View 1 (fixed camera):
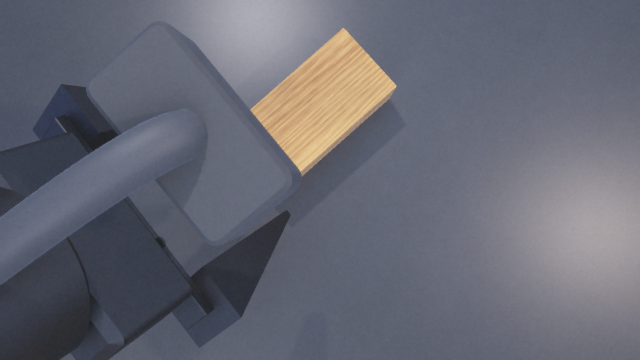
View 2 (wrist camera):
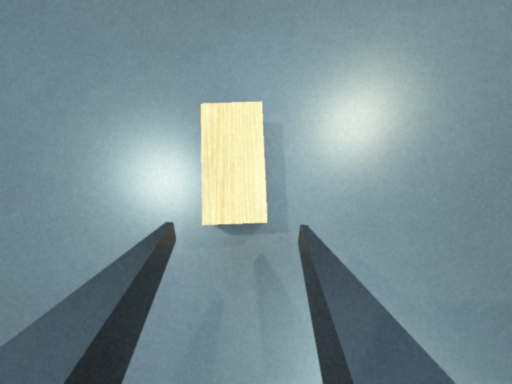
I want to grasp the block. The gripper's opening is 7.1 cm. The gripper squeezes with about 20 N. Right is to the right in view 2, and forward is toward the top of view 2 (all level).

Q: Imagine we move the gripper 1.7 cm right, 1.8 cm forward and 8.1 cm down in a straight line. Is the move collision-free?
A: No
